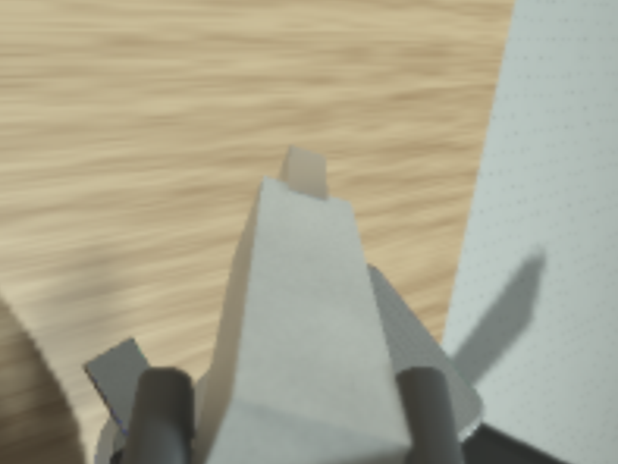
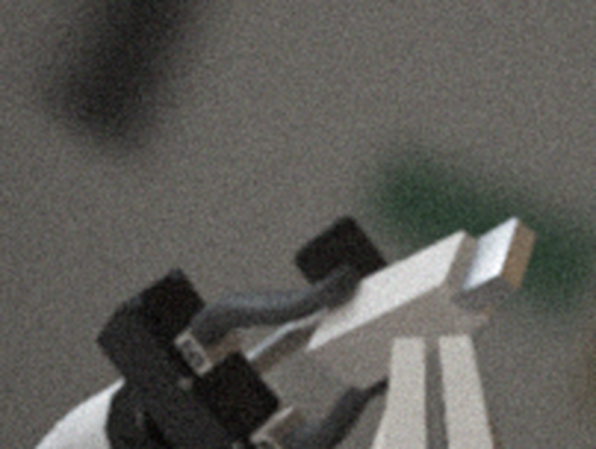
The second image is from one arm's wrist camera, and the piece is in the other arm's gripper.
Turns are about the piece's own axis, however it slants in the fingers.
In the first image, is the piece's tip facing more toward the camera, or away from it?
Away
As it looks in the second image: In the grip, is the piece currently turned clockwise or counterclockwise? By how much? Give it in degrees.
19° counterclockwise
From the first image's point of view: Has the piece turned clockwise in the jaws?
Yes
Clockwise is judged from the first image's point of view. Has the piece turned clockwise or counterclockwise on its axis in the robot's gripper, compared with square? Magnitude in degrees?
19° clockwise
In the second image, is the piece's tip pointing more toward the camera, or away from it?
Toward
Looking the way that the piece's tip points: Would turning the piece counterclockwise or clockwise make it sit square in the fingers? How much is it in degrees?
19° counterclockwise
